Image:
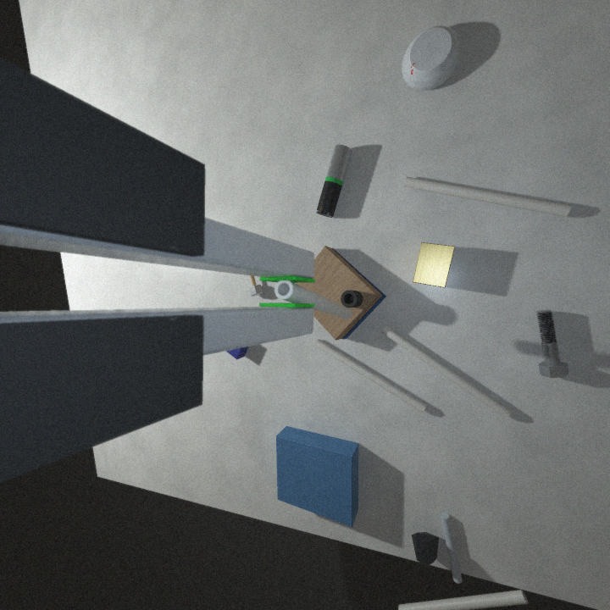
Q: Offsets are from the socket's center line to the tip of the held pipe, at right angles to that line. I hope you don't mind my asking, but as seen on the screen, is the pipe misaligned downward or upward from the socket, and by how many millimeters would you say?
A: Downward, 13 mm
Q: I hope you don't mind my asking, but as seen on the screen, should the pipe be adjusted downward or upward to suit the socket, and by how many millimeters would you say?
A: Upward, 13 mm
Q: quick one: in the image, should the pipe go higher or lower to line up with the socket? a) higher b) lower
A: a
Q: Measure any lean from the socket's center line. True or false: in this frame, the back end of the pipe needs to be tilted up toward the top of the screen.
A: False
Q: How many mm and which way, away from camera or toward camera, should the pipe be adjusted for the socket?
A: 6 mm away from the camera.
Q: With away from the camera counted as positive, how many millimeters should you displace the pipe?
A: 6 mm
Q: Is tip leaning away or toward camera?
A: away
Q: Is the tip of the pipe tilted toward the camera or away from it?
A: away
